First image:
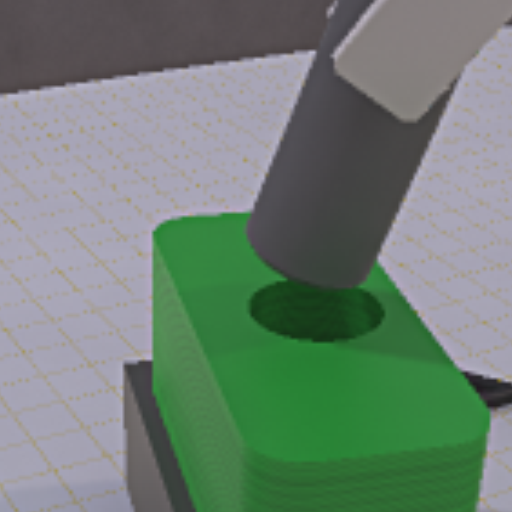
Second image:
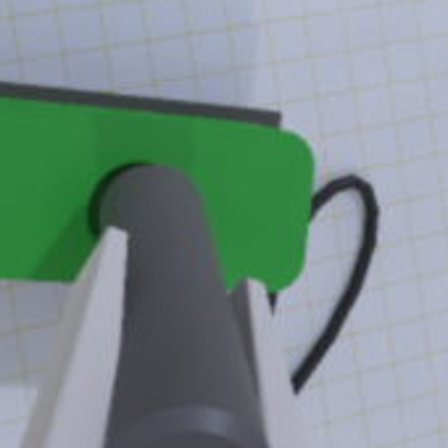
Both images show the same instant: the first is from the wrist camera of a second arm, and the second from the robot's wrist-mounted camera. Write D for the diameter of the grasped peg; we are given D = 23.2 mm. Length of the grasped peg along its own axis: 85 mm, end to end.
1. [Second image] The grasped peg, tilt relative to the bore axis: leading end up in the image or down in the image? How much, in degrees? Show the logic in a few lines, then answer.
Leading end at (151, 208)
50 mm back along its center line: (168, 336)
If it were straight, that would be at (217, 257)
The difference has a component of 80.4 px down in the image
At about 5.99 px/mm, that's 80.4 / 5.99 = 13.4 mm
Its rear end leans asin(13.4 / 50) = 16° that way, so its leading end points up in the image
Answer: up, 16 degrees

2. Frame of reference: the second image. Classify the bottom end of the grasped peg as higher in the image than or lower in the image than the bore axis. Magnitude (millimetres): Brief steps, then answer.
Leading end at (151, 208), bore at (137, 212)
Gap along the axis ≈ 9.6 mm
Pushed straight in, it lands at (142, 202)
Its miss has a component of 10.5 px up in the image
Scale that way ≈ 4.24 px/mm
Offset = 10.5 / 4.24 = 2.5 mm
Answer: higher, 2.5 mm

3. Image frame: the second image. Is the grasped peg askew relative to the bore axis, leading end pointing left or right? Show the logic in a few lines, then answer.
Leading end at (151, 208)
50 mm back along its center line: (168, 336)
If it were straight, that would be at (217, 257)
The difference has a component of 45.8 px left
At about 5.79 px/mm, that's 45.8 / 5.79 = 7.9 mm
Its rear end leans asin(7.9 / 50) = 9° that way, so its leading end points right
Answer: right
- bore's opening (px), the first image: (316, 308)
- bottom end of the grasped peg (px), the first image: (303, 258)
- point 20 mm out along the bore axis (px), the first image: (322, 205)
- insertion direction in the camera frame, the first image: [-0.02, 0.89, 0.45]
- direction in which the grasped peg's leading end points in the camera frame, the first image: [-0.33, 0.81, 0.48]
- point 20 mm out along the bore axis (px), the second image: (157, 228)
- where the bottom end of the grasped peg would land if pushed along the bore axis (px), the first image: (300, 307)

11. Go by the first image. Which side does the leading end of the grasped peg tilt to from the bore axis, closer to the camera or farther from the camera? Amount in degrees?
farther, 2 degrees

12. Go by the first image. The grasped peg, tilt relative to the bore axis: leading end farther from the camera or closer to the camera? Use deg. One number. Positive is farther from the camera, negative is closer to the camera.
+2
